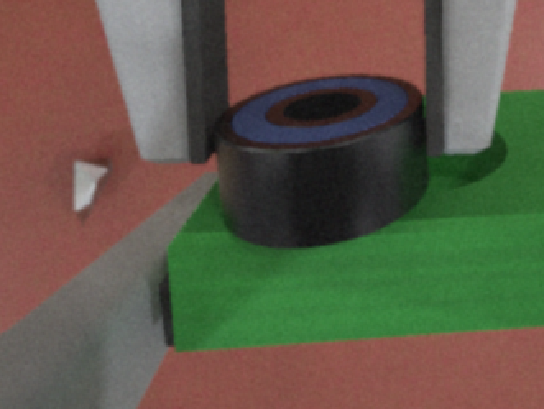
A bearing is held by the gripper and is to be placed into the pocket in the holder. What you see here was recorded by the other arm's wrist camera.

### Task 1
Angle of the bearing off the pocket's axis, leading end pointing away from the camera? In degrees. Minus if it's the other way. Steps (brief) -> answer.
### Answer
Leading end at (329, 187)
10 mm back along its center line: (324, 122)
If it were straight, that would be at (326, 122)
The difference has a component of 0.3 px away from the camera
At about 2.7 px/mm, that's 0.3 / 2.7 = 0.1 mm
Its tail end leans asin(0.1 / 10) = 1° that way, so its leading end points towards the camera
So: -1
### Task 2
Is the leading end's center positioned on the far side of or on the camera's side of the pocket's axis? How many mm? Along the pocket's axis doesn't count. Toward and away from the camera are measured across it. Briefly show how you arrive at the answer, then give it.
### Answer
Leading end at (329, 187), pocket at (421, 149)
Gap along the axis ≈ 1.2 mm
Pushed straight in, it lands at (330, 195)
Its miss has a component of 36.4 px towards the camera
Scale that way ≈ 2.93 px/mm
Offset = 36.4 / 2.93 = 12.4 mm
So: camera's side, 12.4 mm
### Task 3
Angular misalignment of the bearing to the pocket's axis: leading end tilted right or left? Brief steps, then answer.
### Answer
Leading end at (329, 187)
10 mm back along its center line: (324, 122)
If it were straight, that would be at (326, 122)
The difference has a component of 2.6 px left
At about 7.0 px/mm, that's 2.6 / 7.0 = 0.4 mm
Its tail end leans asin(0.4 / 10) = 2° that way, so its leading end points right
So: right
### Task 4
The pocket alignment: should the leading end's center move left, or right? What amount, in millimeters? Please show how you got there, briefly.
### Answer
Leading end at (329, 187), pocket at (421, 149)
Gap along the axis ≈ 1.2 mm
Pushed straight in, it lands at (330, 195)
Its miss has a component of 92.6 px left
Scale that way ≈ 6.29 px/mm
Offset = 92.6 / 6.29 = 14.7 mm
So: right, 14.7 mm
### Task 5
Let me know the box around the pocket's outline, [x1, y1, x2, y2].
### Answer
[333, 116, 507, 194]
